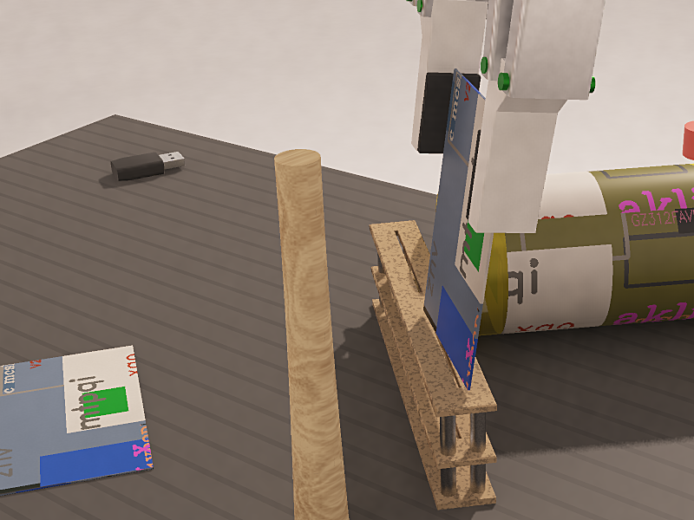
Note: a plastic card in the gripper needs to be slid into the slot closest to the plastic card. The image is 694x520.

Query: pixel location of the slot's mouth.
(441, 344)
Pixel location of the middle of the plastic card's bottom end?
(445, 348)
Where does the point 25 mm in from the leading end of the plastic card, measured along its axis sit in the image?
(454, 278)
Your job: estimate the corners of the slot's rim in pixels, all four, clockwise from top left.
(425, 307), (428, 307), (460, 385), (456, 385)
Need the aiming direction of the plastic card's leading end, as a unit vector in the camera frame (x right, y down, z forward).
[-0.09, 0.91, 0.41]
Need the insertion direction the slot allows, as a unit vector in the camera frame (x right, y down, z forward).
[0.05, 0.90, 0.43]
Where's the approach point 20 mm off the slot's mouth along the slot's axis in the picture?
(440, 290)
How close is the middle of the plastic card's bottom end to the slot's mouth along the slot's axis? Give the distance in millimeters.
1.3 mm
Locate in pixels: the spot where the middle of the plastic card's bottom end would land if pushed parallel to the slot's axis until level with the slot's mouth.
(445, 351)
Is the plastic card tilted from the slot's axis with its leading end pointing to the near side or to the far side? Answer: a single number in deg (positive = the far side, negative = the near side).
-2.2
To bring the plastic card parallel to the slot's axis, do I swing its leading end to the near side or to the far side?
Far side
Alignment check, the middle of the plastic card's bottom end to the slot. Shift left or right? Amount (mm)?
1.1 mm left
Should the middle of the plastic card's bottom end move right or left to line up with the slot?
Left
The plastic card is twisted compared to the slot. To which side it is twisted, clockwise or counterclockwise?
Counterclockwise
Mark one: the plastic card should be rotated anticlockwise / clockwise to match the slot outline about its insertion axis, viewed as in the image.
clockwise
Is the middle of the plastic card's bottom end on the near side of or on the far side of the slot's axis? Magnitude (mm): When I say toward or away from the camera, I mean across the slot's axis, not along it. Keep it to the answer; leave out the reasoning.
4.8 mm to the near side
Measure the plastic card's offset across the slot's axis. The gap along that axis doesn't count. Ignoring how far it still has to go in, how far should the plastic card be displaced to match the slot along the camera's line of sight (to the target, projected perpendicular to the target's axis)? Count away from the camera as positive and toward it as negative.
+4.8 mm
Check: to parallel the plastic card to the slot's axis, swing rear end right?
No
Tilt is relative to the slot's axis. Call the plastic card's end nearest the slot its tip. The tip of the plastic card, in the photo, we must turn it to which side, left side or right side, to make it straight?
right
